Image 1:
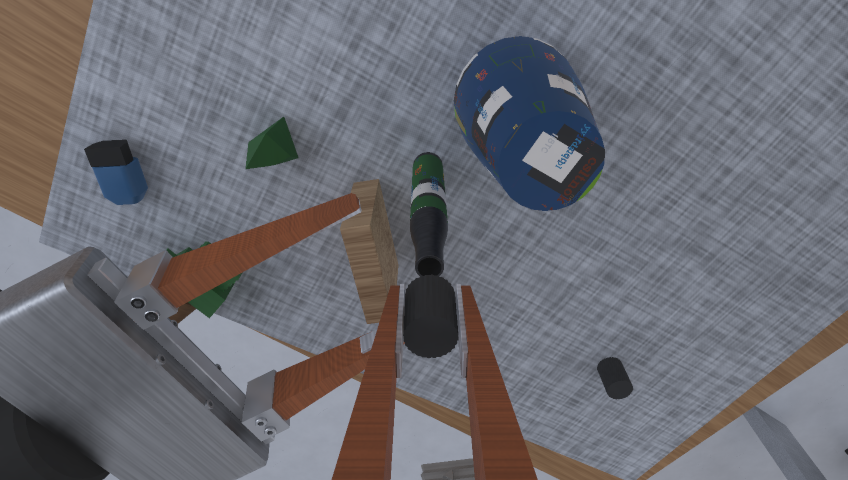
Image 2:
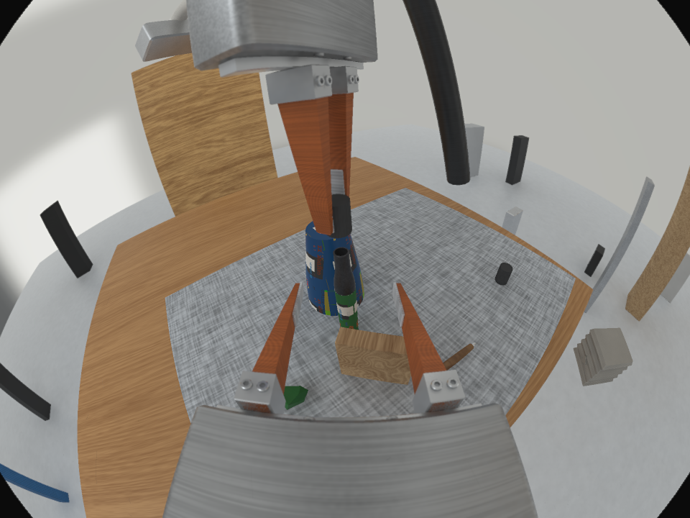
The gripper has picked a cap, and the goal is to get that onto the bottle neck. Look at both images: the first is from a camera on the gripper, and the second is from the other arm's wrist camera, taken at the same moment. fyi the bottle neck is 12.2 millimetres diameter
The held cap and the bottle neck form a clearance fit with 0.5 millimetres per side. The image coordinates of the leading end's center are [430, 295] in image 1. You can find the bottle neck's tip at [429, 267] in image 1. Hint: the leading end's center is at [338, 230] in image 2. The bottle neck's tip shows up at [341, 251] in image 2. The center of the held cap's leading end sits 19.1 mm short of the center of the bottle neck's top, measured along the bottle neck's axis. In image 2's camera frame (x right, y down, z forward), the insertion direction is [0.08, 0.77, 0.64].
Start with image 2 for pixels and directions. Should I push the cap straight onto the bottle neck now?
Yes. It's lined up and straight, so slide it straight on.
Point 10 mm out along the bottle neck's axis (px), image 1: [429, 281]
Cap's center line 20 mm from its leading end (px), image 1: [430, 329]
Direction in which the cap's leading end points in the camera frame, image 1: [0.00, -0.50, 0.87]
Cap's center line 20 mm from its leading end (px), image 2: [336, 205]
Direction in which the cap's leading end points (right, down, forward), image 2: [0.08, 0.77, 0.64]
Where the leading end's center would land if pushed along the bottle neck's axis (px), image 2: [341, 251]
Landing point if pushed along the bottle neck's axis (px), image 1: [429, 267]

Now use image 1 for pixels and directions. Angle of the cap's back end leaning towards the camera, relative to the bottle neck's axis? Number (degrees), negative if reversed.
0
